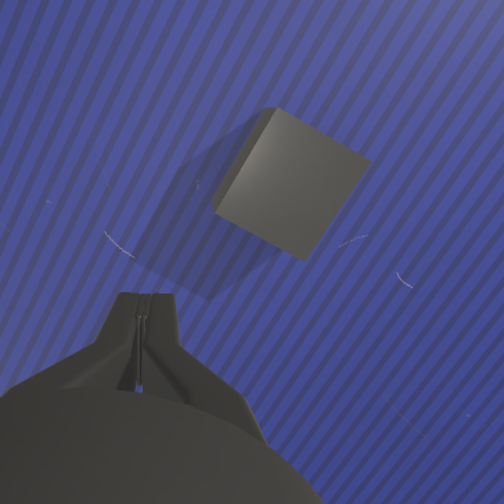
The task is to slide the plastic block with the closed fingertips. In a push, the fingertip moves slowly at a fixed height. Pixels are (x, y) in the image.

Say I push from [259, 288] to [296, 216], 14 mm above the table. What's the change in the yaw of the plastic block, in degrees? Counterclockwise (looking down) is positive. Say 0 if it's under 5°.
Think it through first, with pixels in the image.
In the image, it goes mostly up.
The center of mass is at [284, 182].
The push's line passes right of the center of mass.
Pushing up, right of the center of mass, turns it counterclockwise.
Answer: 29
